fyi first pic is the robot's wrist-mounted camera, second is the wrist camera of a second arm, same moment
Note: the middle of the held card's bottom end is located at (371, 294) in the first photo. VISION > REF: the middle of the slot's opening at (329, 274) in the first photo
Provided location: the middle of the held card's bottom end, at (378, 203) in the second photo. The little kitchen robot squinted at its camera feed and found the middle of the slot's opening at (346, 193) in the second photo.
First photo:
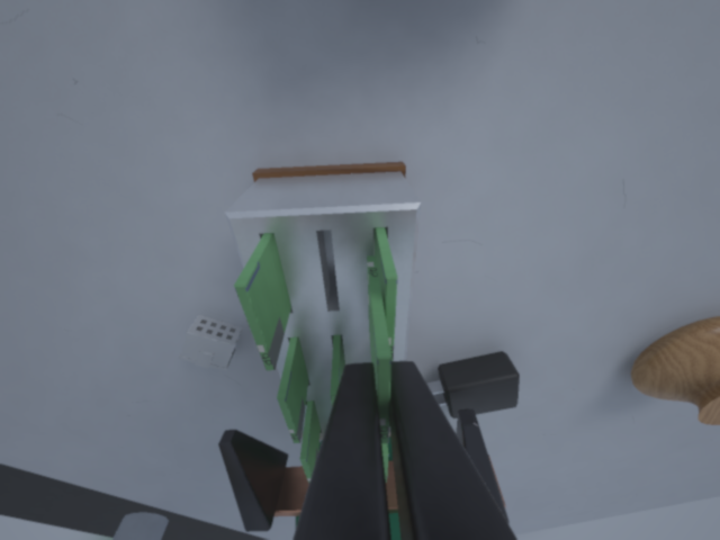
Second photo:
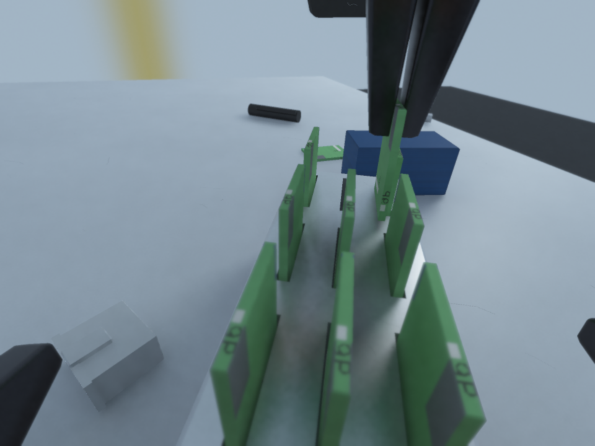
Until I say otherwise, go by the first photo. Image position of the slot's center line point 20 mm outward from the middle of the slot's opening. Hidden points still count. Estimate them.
(323, 332)

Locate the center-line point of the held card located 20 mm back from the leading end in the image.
(377, 351)

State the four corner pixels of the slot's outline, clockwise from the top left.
(316, 230), (331, 229), (339, 310), (327, 311)

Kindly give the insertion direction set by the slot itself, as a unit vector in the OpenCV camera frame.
[-0.04, -0.56, 0.83]

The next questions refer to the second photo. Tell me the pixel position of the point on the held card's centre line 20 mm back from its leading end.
(389, 144)

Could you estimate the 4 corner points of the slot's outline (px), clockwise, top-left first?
(342, 177), (351, 178), (350, 212), (339, 210)

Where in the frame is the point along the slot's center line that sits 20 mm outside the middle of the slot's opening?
(353, 138)

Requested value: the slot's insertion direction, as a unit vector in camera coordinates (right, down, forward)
[-0.03, 0.83, 0.55]

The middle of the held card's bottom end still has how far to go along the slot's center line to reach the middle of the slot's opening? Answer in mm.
0.8 mm

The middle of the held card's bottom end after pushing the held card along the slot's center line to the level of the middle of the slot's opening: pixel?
(378, 206)

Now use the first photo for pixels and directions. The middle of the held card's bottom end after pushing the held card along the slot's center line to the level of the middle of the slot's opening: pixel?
(371, 292)

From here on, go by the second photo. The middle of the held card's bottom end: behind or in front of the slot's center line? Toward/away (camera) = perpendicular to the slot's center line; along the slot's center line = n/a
In front

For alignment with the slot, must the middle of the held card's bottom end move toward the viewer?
No

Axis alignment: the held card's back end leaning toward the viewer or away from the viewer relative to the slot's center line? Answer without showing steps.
Away

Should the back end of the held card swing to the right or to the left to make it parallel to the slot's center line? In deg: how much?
1 degree right

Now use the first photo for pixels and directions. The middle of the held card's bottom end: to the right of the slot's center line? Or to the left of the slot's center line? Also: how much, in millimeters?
11.2 mm right

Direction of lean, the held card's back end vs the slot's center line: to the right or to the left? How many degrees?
1 degree left
